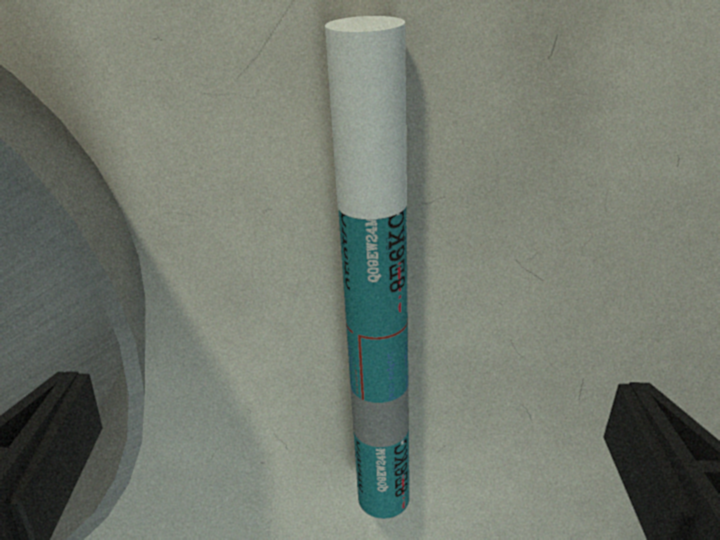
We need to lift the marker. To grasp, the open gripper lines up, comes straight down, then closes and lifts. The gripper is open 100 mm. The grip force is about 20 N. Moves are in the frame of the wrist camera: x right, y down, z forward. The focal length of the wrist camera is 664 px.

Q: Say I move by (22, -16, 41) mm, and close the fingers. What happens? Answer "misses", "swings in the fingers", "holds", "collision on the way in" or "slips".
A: holds
